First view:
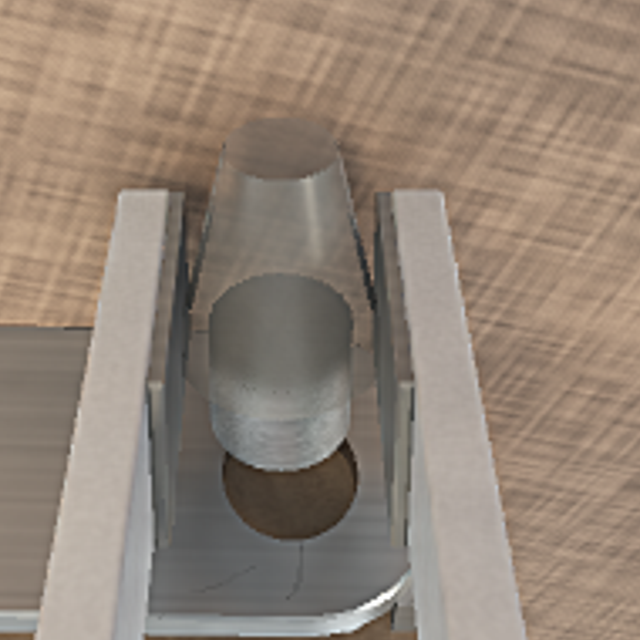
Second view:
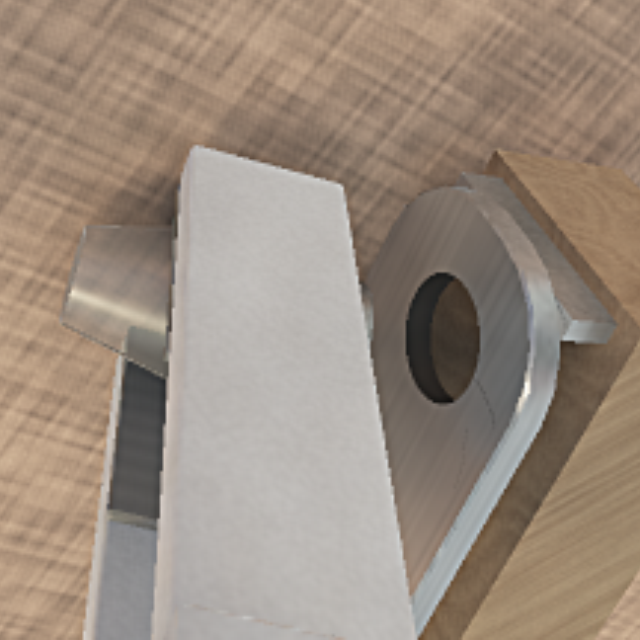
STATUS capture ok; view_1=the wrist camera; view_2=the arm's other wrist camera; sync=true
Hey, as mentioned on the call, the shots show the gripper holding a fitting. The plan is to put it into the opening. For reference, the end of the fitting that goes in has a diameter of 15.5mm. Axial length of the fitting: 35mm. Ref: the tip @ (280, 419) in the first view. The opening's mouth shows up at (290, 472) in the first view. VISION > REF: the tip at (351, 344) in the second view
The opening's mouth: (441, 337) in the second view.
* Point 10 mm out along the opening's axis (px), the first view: (294, 428)
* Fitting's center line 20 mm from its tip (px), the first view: (280, 271)
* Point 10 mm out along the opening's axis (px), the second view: (374, 332)
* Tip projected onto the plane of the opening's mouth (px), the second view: (437, 350)
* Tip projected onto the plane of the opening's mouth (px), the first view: (275, 476)
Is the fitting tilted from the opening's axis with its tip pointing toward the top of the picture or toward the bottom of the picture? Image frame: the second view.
Down
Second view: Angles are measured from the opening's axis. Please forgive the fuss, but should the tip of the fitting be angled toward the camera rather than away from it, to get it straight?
No
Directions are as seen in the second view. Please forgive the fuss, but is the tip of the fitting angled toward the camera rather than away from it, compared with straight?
Yes
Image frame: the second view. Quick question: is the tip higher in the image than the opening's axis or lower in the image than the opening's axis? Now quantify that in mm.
Lower, 1.6 mm
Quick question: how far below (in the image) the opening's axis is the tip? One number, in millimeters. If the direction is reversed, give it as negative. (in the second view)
+1.6
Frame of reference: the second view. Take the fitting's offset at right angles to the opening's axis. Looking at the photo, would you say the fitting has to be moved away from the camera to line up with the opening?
No
